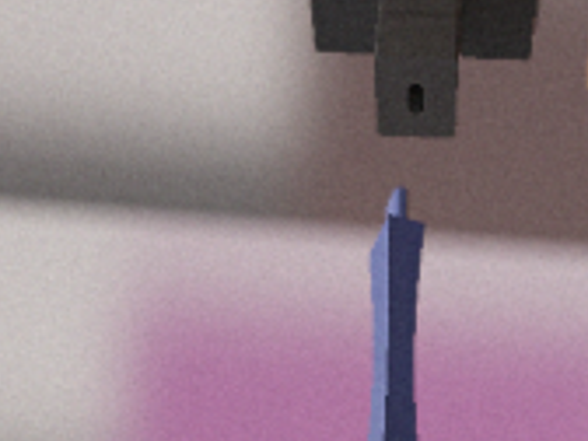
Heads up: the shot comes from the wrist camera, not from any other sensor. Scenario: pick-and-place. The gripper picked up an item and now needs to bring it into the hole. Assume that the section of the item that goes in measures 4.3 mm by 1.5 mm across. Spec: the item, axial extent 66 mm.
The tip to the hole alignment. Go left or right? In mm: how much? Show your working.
Tip at (397, 198), hole at (415, 98)
Gap along the axis ≈ 18.5 mm
Pushed straight in, it lands at (406, 81)
Its miss has a component of 10.8 px left
Scale that way ≈ 8.08 px/mm
Offset = 10.8 / 8.08 = 1.3 mm
Answer: Right, 1.3 mm

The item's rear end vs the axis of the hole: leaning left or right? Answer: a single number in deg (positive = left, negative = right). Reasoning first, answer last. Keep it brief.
Tip at (397, 198)
30 mm back along its center line: (392, 418)
If it were straight, that would be at (381, 418)
The difference has a component of 10.9 px right
At about 9.55 px/mm, that's 10.9 / 9.55 = 1.1 mm
Its rear end leans asin(1.1 / 30) = 2° that way, so its tip points left
Answer: -2

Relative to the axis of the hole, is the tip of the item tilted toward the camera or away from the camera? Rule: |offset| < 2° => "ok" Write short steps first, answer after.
Tip at (397, 198)
30 mm back along its center line: (392, 418)
If it were straight, that would be at (381, 418)
The difference has a component of 0.8 px toward the camera
At about 5.01 px/mm, that's 0.8 / 5.01 = 0.2 mm
Its rear end leans asin(0.2 / 30) = 0° that way
Answer: ok

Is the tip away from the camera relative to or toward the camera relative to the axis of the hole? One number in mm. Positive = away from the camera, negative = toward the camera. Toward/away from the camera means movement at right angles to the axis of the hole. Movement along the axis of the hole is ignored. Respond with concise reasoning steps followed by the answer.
Tip at (397, 198), hole at (415, 98)
Gap along the axis ≈ 18.5 mm
Pushed straight in, it lands at (406, 81)
Its miss has a component of 16.3 px toward the camera
Scale that way ≈ 6.22 px/mm
Offset = 16.3 / 6.22 = 2.6 mm
Answer: -2.6

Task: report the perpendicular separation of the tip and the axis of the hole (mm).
2.9 mm
